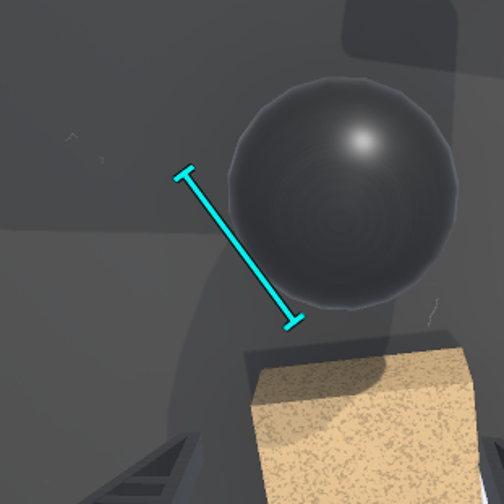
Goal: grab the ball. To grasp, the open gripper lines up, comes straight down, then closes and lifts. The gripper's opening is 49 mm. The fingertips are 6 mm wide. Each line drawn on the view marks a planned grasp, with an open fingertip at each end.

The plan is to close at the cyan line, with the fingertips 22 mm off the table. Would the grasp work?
No.
